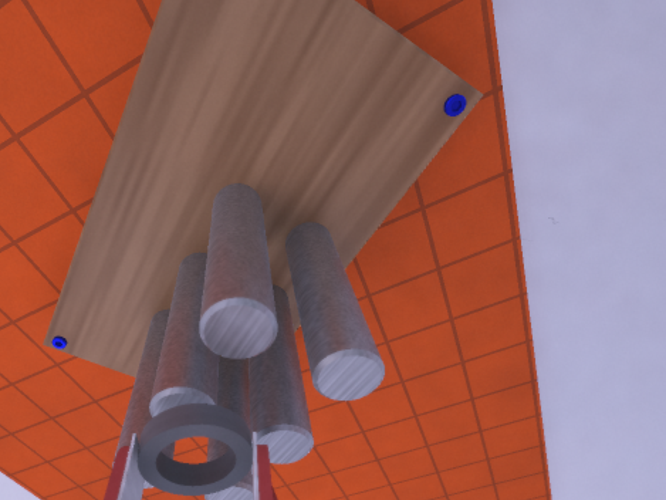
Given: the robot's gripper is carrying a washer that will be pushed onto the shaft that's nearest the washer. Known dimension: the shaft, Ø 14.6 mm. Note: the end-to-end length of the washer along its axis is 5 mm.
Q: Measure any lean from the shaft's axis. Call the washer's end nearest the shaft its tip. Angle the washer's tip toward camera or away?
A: toward
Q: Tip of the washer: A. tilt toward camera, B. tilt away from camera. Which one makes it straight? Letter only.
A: A
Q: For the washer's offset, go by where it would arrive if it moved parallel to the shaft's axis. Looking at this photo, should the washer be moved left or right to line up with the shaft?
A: It should be moved left.
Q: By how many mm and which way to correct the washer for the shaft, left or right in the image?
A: 3.3 mm left
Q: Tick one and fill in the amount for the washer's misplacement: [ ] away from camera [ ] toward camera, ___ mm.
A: Toward camera, 1.2 mm
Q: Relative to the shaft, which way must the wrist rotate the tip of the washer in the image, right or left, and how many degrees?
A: Right, 5 degrees
